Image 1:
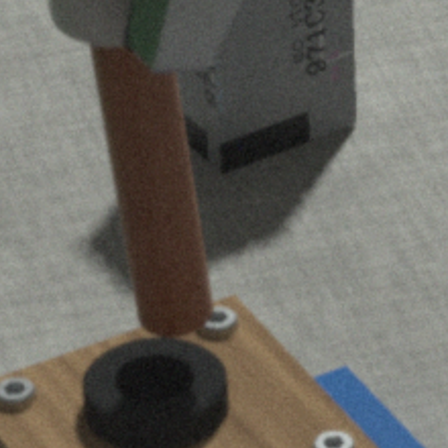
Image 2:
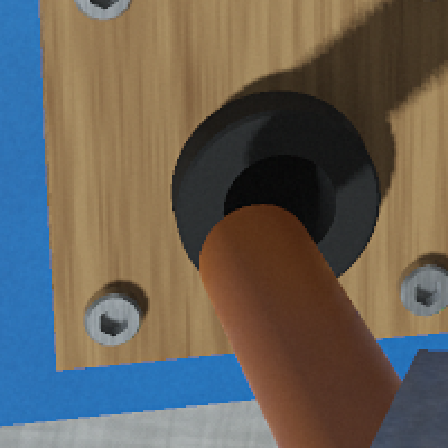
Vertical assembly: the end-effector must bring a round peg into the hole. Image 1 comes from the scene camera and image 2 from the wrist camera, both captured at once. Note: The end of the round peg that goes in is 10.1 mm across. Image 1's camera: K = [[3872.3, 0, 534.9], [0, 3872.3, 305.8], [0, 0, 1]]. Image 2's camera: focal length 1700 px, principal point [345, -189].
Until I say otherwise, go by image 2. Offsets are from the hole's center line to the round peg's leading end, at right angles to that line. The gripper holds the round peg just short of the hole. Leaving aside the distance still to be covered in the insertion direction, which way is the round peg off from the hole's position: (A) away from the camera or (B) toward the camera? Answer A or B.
B

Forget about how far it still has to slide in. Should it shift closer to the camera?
No

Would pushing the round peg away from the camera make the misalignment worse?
No

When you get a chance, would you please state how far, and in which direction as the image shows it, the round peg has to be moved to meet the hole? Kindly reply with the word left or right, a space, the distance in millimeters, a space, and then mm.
right 4 mm

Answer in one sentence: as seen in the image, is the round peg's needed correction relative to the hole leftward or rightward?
Its needed correction is rightward.

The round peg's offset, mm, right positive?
-4 mm

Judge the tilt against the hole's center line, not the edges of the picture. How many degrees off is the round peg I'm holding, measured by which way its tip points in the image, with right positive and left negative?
-6°
